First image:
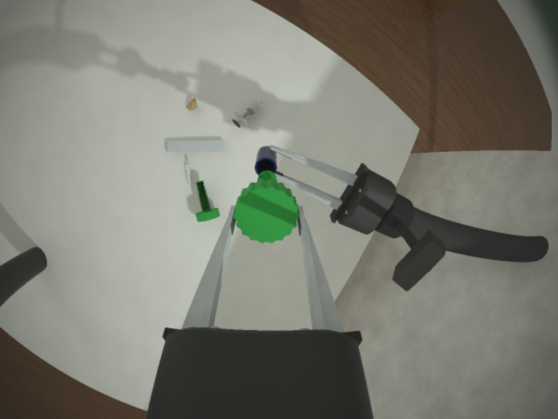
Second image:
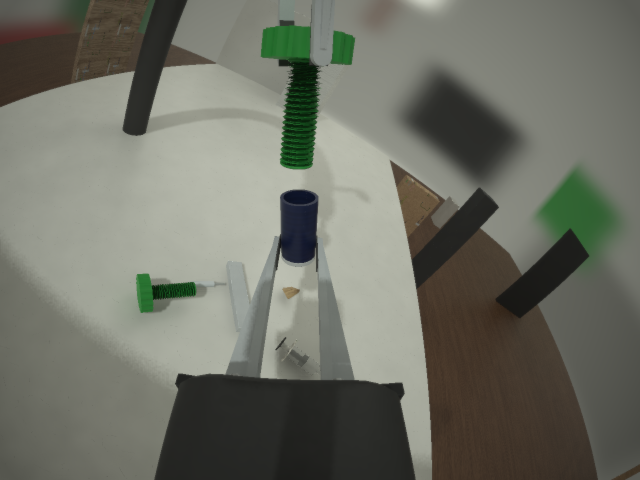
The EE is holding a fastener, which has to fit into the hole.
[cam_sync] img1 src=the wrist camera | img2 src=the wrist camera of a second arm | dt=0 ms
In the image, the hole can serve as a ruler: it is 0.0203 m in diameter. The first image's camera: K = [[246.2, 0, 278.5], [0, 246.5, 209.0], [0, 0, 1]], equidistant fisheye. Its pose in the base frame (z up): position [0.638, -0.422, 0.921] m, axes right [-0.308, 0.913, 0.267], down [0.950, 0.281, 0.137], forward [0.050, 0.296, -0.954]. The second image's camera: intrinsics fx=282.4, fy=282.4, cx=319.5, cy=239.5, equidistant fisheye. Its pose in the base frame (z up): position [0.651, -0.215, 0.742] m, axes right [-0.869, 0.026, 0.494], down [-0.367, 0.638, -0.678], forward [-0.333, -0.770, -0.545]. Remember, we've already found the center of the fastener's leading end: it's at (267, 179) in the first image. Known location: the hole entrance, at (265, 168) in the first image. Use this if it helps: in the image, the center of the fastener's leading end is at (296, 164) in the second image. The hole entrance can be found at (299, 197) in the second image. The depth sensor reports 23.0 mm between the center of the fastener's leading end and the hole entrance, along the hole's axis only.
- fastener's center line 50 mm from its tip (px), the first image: (266, 201)
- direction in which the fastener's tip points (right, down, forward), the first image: [-0.03, -0.47, 0.88]
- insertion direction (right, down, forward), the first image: [-0.02, -0.52, 0.86]
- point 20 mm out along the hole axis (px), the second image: (300, 167)
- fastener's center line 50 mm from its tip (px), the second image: (304, 79)
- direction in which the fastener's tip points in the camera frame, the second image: [-0.11, 0.83, 0.55]
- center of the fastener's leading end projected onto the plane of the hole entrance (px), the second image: (295, 199)
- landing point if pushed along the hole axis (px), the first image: (267, 170)

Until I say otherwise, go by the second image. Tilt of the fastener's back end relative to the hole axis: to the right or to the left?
right

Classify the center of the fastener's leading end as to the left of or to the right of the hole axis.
left

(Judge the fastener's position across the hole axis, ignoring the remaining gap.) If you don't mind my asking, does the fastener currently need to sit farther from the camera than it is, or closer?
farther
